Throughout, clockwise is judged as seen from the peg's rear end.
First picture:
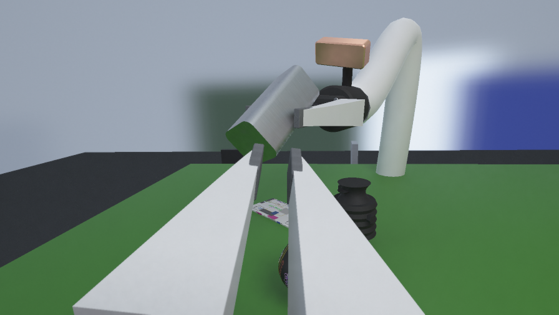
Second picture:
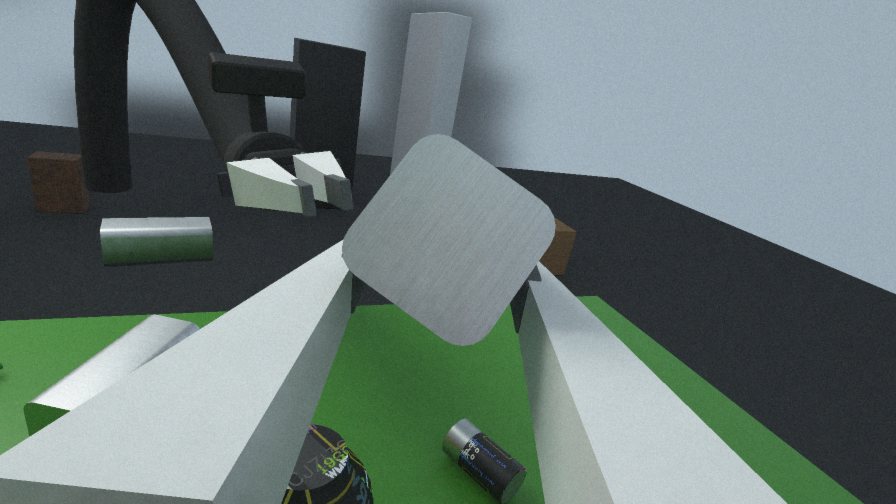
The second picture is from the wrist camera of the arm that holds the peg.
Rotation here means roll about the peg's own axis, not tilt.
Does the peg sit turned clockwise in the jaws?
Yes
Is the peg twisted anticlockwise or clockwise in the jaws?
Clockwise
